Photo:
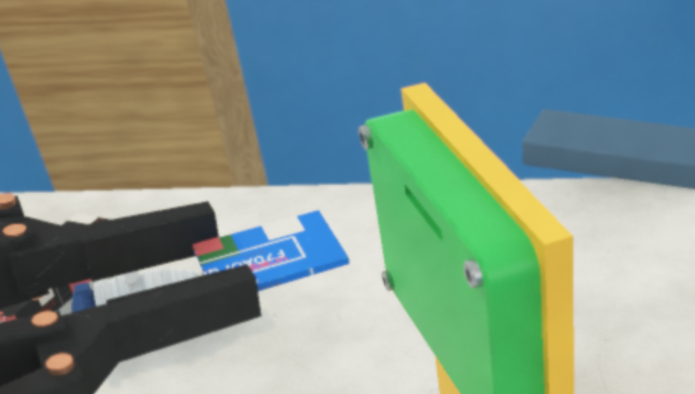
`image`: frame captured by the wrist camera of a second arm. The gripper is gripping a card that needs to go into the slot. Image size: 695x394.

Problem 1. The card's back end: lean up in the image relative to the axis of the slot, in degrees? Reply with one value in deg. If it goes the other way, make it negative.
0

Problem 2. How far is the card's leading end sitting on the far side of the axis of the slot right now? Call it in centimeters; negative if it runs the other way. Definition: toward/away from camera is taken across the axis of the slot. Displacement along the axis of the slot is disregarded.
0.02

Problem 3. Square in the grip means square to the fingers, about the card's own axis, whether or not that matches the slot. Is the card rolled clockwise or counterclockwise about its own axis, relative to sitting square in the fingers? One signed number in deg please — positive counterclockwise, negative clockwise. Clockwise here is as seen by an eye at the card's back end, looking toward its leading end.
1
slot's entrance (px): (422,211)
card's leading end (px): (334,235)
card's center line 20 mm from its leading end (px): (254,258)
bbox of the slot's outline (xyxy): [404, 183, 442, 242]
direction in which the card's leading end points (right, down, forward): [0.88, -0.30, 0.38]
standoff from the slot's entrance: 2.35 cm
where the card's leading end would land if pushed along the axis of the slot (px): (422,210)
